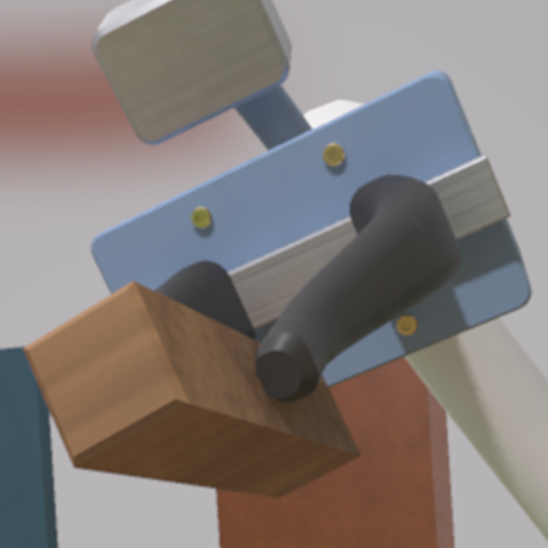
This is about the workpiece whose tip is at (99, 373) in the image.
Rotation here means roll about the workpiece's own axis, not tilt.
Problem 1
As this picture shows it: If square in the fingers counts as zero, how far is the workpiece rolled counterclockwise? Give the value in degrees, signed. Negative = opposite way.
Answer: 6
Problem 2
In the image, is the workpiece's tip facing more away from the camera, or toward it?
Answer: Toward
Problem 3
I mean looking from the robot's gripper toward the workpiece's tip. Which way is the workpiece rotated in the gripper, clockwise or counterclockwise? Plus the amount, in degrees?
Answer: Clockwise, 6°
